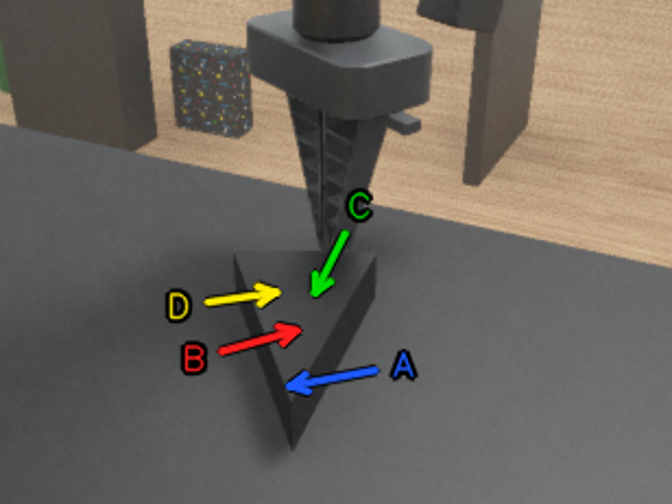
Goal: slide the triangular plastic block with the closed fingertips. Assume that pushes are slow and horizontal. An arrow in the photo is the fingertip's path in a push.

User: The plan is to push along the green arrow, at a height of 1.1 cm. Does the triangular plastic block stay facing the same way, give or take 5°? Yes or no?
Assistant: Yes
